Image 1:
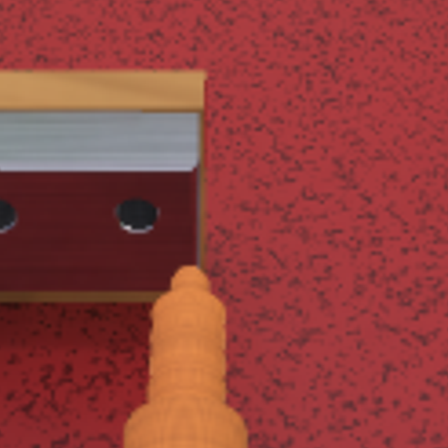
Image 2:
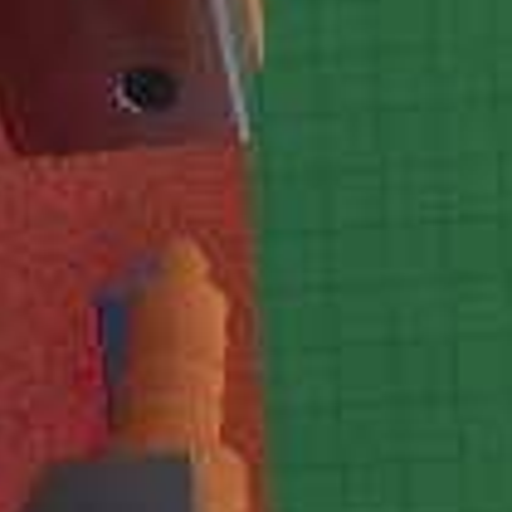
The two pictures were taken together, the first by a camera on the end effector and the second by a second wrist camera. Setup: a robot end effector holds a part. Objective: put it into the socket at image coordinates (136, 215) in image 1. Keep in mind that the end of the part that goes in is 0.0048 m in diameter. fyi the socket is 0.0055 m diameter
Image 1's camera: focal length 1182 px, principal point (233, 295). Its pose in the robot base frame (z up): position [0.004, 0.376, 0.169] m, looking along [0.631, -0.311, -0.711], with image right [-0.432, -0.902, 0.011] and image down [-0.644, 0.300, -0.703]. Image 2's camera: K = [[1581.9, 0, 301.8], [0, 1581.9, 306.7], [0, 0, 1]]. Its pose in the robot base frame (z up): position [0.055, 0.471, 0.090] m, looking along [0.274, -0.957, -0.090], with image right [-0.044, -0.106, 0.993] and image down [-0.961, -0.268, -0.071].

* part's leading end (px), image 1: (190, 273)
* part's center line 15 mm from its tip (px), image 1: (187, 364)
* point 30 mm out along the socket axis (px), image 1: (124, 387)
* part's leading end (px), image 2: (181, 249)
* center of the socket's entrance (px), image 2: (148, 89)
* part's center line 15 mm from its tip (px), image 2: (171, 377)
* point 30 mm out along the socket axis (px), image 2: (122, 334)
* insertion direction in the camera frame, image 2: [0.01, -0.75, 0.66]
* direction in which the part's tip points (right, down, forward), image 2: [0.01, -0.75, 0.66]
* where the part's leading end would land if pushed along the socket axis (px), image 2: (189, 145)
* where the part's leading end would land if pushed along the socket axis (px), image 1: (192, 200)
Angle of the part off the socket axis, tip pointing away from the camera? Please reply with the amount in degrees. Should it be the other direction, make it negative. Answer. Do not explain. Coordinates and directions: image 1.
0
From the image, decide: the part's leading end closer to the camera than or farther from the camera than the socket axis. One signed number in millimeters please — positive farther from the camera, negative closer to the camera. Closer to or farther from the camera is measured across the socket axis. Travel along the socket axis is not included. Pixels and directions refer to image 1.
-3.1
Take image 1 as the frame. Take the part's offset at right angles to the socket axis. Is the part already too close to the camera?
Yes
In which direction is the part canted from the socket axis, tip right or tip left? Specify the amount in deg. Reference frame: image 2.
0 degrees
